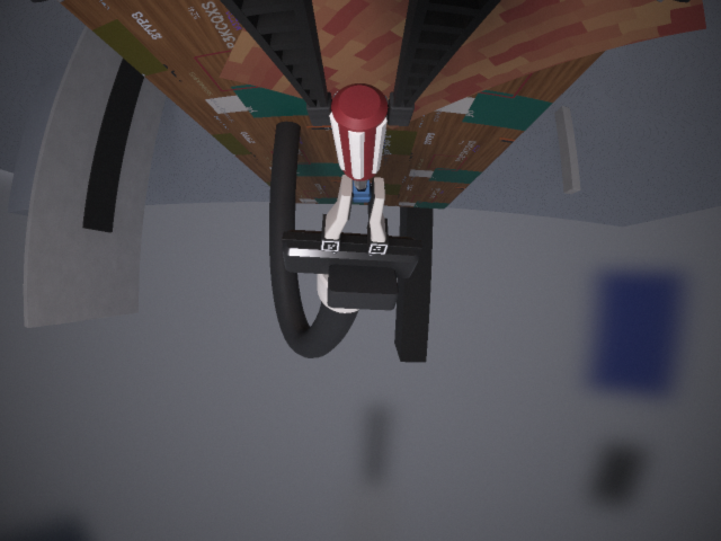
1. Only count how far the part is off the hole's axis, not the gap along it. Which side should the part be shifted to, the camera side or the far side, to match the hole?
The far side, 4.7 mm.
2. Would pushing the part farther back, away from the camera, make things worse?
No
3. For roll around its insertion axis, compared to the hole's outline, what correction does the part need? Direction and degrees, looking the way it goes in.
Clockwise 15°
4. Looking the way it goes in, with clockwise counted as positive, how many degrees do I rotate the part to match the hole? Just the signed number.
+15
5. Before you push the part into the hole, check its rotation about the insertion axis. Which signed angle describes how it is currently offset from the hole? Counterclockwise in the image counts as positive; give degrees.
+15°
